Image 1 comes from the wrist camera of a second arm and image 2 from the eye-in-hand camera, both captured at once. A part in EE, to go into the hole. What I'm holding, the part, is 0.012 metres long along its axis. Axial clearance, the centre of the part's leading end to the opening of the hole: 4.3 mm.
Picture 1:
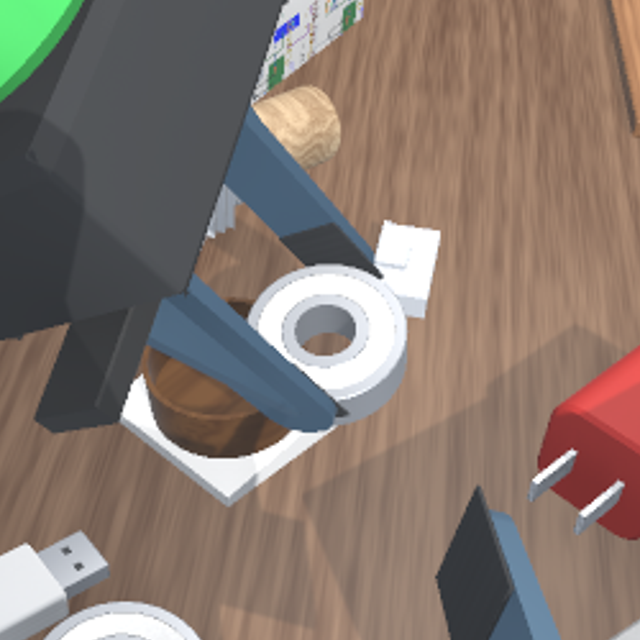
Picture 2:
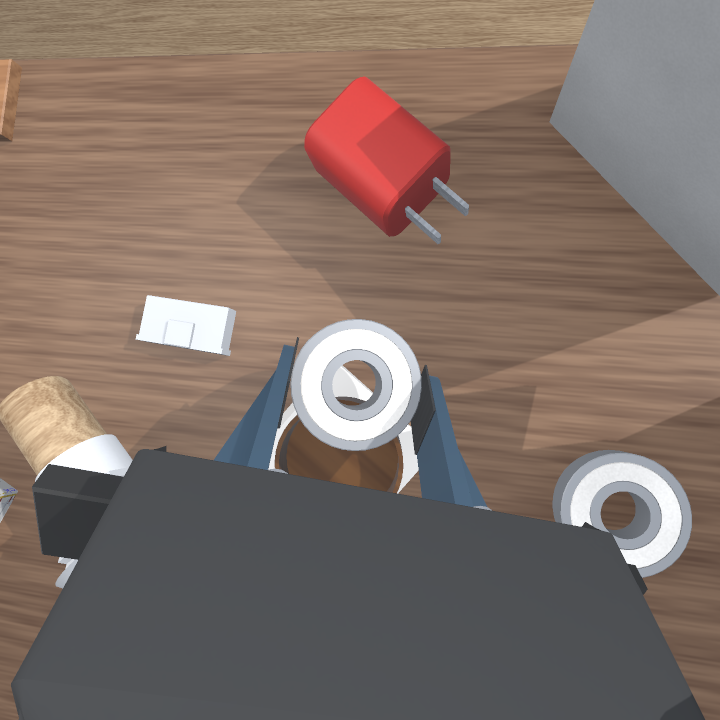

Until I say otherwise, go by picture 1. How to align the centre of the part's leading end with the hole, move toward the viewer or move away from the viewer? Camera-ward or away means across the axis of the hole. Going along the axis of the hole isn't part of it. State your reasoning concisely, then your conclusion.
Picture 1: leading end at [327, 357], hole at [223, 355]
Picture 2: leading end at [352, 382], hole at [338, 464]
Let g be the gap along the axis, d the offset away from picture 1's camera, and s the offset to the right in picture 1
s ≈ 24.4 mm
In picture 1 it looks -3.7 mm out along the axis: 0.68 g + 0.73 d - 0.05 s = -3.7
In picture 2 it looks -6.8 mm across the axis (right is positive): -0.84 d - 0.54 s = -6.8
Solving: g = 4.5 mm, d = -7.6 mm
=> away
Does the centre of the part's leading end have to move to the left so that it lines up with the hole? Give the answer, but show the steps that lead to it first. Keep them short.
Leading end at [327, 357], hole at [223, 355]
Gap along the axis ≈ 4.3 mm
Pushed straight in, it lands at [328, 369]
Its miss has a component of 103.2 px to the right
Scale that way ≈ 4.22 px/mm
Offset = 103.2 / 4.22 = 24.5 mm
=> yes
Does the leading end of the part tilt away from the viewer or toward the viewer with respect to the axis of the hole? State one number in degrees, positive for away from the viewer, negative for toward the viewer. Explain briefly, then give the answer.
Leading end at [327, 357]
10 mm back along its center line: [325, 334]
If it were straight, that would be at [326, 327]
The difference has a component of 5.8 px toward the viewer
At about 3.26 px/mm, that's 5.8 / 3.26 = 1.8 mm
Its rear end leans asin(1.8 / 10) = 10° that way, so its leading end points away from the viewer
=> 10
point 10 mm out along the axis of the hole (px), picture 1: [219, 326]
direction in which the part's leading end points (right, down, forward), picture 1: [0.13, 0.45, 0.88]
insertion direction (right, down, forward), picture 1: [0.09, 0.61, 0.79]
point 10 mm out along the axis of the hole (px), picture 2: [335, 471]
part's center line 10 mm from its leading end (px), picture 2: [356, 384]
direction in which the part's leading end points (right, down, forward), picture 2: [-0.13, -0.02, 0.99]
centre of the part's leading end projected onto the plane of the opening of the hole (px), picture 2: [353, 381]
